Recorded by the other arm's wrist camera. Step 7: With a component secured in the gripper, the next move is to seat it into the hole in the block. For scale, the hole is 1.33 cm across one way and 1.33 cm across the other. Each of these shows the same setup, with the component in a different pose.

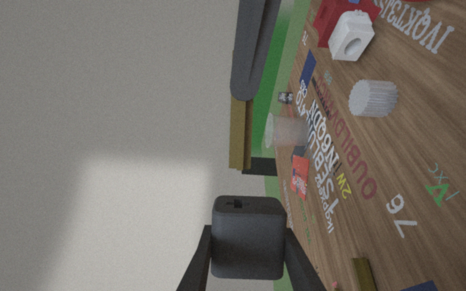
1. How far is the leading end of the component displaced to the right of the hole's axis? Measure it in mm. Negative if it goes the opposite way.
0

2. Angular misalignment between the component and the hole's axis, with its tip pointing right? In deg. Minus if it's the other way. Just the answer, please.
0.0

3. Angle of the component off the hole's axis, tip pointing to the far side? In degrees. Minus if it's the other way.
0.0

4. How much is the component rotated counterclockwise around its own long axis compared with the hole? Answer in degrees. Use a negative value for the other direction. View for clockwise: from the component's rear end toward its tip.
0.0

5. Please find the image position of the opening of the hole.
(238, 203)

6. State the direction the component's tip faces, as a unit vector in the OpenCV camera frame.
[-0.03, 0.99, 0.12]

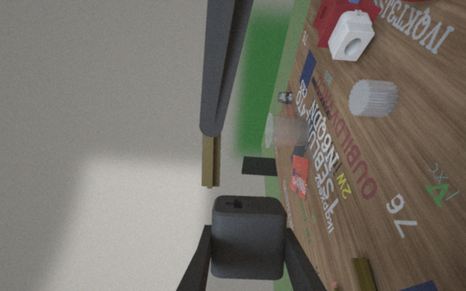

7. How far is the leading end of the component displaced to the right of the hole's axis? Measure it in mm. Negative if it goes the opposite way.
-17

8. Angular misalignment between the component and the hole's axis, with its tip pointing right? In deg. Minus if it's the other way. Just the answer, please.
0.0

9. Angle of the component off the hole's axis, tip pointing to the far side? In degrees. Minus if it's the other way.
-0.2

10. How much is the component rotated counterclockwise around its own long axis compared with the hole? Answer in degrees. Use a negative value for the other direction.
0.0

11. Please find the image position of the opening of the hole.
(238, 203)

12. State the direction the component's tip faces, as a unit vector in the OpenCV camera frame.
[-0.03, 0.99, 0.11]

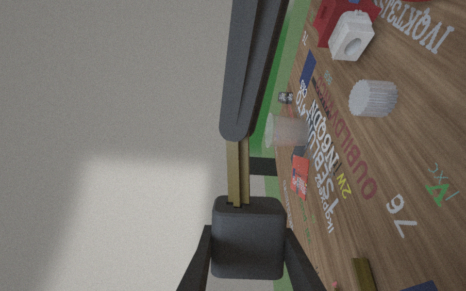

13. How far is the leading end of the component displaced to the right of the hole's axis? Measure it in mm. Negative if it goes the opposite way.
0

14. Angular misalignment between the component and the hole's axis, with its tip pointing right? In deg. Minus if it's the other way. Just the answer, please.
3.4

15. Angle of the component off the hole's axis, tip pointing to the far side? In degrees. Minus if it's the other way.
6.7

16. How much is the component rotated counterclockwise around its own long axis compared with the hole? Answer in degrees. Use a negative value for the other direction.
-14.6

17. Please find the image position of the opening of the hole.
(238, 203)

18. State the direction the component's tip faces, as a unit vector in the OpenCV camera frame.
[0.03, 0.97, 0.23]

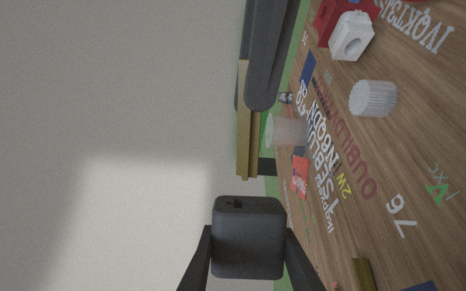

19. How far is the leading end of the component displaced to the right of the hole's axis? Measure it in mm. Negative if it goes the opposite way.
4

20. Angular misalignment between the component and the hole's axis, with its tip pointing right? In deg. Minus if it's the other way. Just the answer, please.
0.1

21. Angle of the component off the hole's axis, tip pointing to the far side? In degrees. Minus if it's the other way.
15.8

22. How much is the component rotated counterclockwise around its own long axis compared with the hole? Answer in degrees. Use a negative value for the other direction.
-15.2

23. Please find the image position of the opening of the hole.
(238, 203)

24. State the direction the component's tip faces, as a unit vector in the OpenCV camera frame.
[-0.02, 0.92, 0.38]

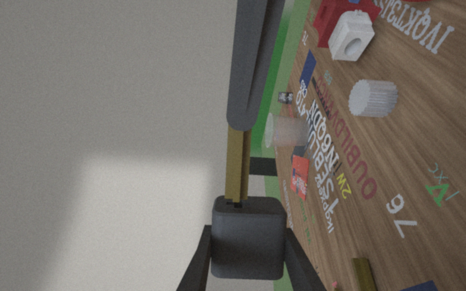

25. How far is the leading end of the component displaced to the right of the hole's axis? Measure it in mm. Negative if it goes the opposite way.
-1

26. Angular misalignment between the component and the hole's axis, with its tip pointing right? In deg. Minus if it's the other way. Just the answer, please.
-1.1

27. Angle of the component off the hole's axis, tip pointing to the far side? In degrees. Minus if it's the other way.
0.0

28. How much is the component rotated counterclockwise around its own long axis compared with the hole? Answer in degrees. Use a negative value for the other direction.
0.0

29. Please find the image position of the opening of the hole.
(238, 203)

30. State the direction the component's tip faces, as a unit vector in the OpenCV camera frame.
[-0.05, 0.99, 0.12]

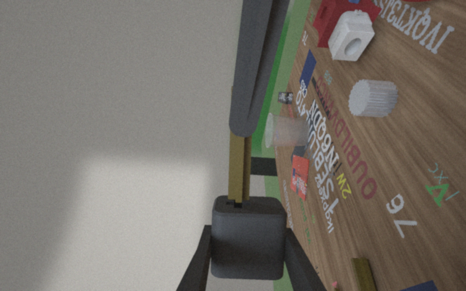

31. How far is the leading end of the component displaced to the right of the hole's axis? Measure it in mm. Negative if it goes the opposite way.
0

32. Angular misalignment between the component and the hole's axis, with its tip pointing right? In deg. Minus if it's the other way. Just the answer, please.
0.0

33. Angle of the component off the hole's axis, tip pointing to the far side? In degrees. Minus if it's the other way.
0.0

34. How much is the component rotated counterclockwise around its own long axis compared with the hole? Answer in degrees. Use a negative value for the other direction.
0.0

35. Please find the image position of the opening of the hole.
(238, 203)

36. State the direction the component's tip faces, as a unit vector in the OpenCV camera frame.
[-0.03, 0.99, 0.12]

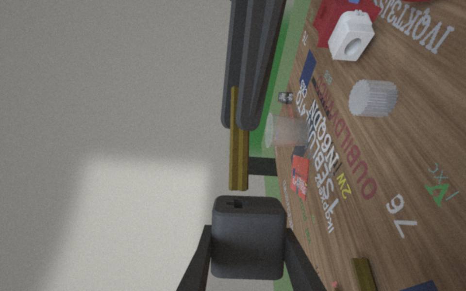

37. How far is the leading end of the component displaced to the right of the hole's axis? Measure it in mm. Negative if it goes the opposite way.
0

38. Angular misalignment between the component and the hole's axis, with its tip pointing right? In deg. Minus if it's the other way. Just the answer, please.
0.9

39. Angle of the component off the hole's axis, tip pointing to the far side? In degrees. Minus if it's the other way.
-11.8

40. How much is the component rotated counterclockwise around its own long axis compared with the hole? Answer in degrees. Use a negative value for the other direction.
32.3

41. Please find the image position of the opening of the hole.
(238, 203)

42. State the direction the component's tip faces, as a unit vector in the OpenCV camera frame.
[-0.03, 1.00, -0.09]

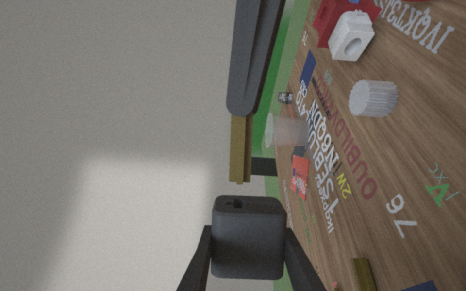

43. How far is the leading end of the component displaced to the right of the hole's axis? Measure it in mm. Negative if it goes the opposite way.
0

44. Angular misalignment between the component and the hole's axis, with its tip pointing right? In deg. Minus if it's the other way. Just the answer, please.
-0.2

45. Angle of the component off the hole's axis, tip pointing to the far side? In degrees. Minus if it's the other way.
0.0

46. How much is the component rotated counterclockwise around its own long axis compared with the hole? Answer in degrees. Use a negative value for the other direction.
0.0

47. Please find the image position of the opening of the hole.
(238, 203)

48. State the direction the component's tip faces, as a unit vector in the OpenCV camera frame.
[-0.04, 0.99, 0.12]
